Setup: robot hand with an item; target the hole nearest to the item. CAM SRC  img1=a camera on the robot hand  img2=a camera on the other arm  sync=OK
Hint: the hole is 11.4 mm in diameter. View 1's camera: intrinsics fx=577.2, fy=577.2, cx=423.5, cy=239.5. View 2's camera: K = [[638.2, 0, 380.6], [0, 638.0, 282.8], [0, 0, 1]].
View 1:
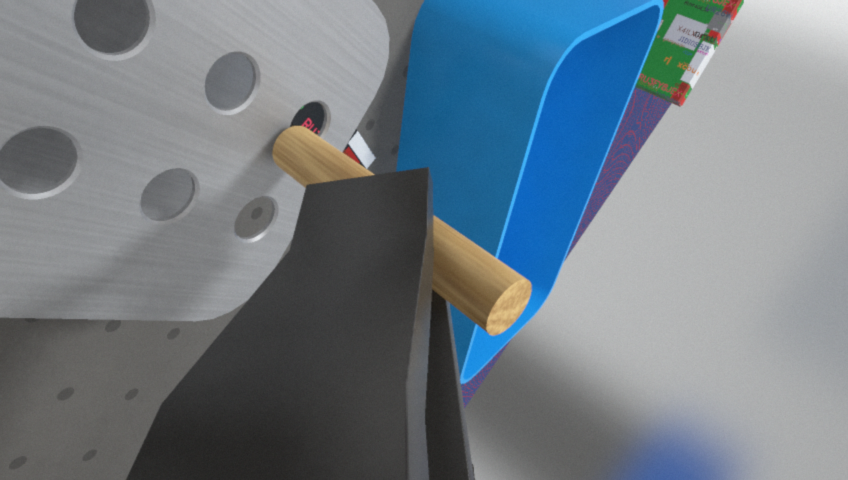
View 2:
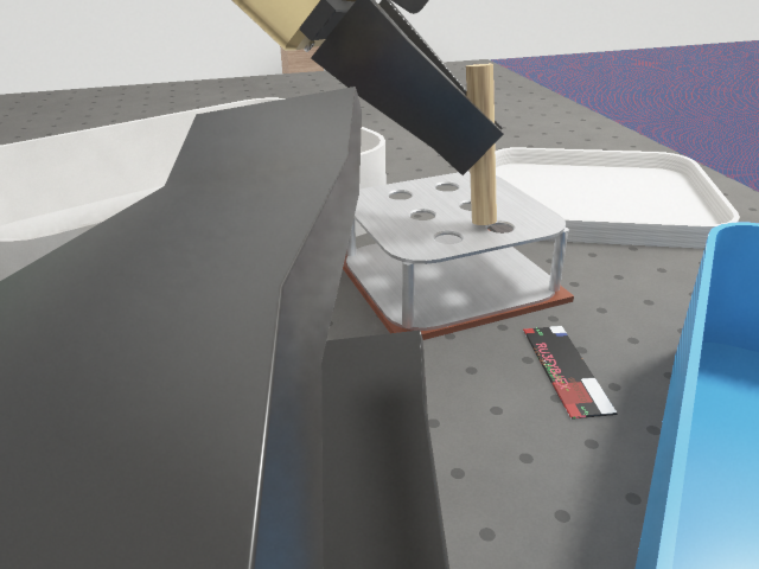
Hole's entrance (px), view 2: (500, 226)
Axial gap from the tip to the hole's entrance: 2.1 mm
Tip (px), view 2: (484, 221)
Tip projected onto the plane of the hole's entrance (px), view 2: (484, 225)
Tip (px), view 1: (294, 148)
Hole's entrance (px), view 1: (310, 126)
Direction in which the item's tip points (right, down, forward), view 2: [0.09, 0.92, 0.37]
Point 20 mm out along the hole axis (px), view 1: (373, 166)

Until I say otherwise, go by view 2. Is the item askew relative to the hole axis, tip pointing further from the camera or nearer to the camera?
Nearer

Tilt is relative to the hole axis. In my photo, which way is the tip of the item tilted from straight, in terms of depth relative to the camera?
Toward the camera
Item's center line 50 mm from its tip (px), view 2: (480, 101)

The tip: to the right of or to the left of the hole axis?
Left

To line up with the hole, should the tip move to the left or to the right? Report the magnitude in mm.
Right, 7.0 mm
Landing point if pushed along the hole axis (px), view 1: (287, 144)

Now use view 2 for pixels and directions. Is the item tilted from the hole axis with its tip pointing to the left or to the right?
Right

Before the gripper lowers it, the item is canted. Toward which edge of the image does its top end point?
Left
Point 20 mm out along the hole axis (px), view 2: (504, 183)
